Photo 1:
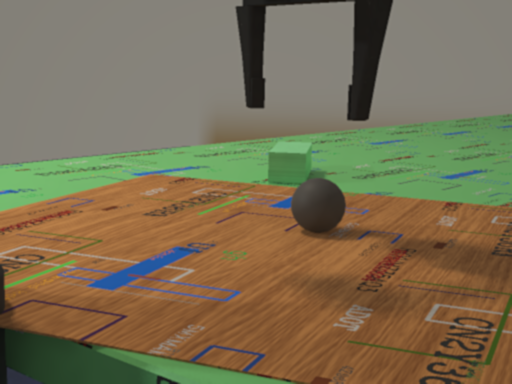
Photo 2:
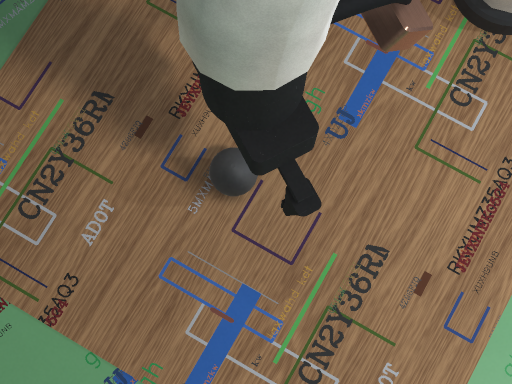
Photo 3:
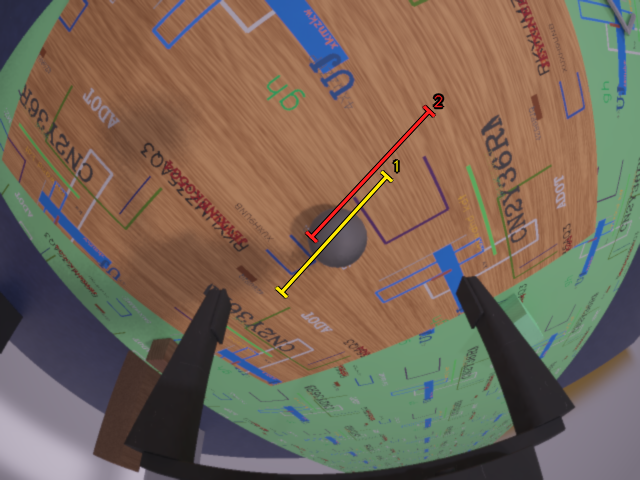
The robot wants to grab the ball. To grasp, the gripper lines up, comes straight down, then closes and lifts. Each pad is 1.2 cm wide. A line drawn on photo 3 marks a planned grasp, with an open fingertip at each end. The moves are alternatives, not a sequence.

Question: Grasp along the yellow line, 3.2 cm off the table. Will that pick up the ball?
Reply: No

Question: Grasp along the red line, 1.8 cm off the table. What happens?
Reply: A finger hits the ball on the way in.
